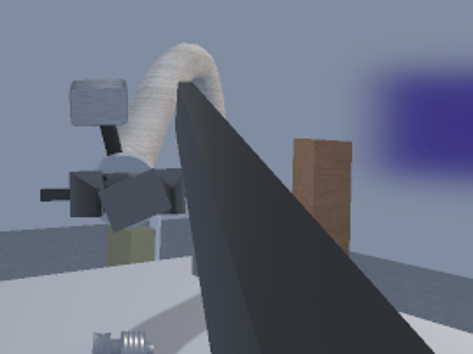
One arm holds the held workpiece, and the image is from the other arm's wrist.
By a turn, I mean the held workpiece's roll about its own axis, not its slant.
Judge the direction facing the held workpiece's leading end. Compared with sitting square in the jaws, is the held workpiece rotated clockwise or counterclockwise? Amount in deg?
counterclockwise, 21.1°
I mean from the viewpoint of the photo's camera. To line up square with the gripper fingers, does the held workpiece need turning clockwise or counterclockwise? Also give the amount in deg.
clockwise, 21.1°
